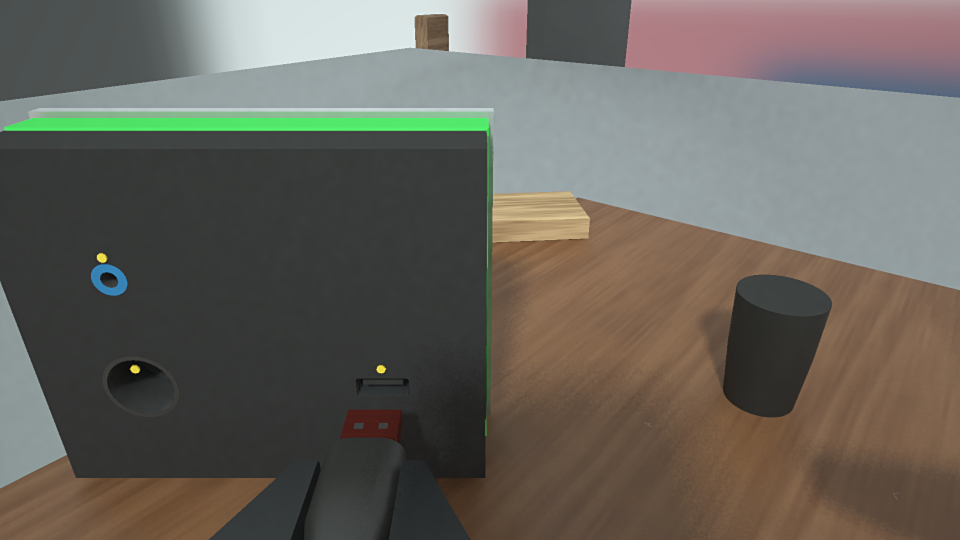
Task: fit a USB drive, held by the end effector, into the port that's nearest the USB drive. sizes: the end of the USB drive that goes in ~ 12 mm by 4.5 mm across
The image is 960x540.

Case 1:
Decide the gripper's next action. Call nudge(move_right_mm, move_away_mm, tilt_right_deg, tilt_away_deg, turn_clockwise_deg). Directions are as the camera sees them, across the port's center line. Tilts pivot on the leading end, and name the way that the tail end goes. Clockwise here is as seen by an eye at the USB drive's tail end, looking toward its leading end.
nudge(0.1, 0.3, 0, 0, 0)

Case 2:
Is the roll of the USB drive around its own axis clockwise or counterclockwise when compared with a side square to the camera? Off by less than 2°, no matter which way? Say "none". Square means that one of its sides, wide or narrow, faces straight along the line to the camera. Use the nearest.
counterclockwise
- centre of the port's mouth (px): [382, 387]
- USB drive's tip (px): [375, 416]
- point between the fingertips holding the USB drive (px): [363, 482]
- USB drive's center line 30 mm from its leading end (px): [350, 527]
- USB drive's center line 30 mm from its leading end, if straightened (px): [350, 527]
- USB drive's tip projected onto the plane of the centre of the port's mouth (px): [382, 386]
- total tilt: 0°
